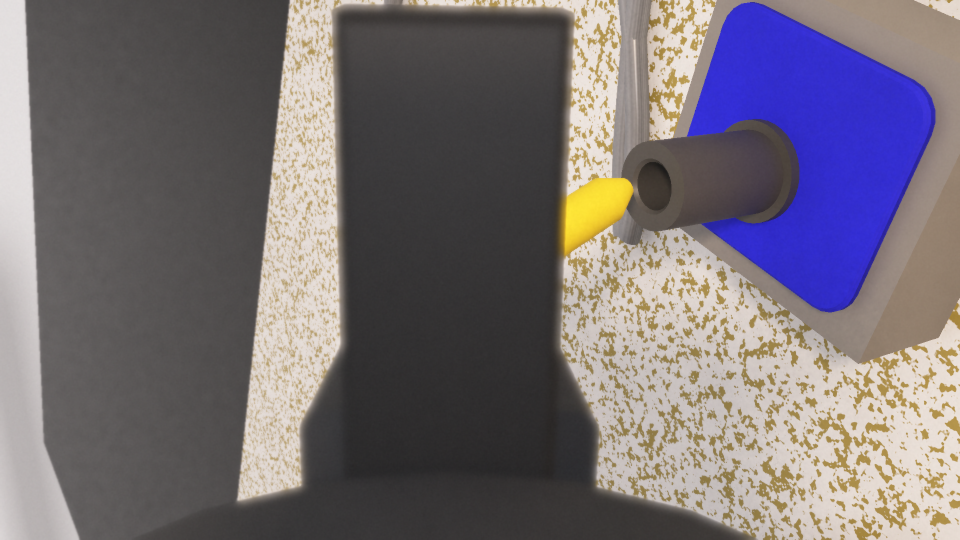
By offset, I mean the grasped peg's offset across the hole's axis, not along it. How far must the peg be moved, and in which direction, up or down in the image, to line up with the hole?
0.7 mm down
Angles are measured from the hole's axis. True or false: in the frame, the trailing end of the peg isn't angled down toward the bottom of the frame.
False
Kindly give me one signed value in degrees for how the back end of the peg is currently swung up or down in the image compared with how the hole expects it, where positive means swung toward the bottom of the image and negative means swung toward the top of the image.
+20°
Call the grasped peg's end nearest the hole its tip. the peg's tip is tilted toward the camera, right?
yes
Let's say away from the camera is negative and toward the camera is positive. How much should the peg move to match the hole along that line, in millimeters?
-0.6 mm
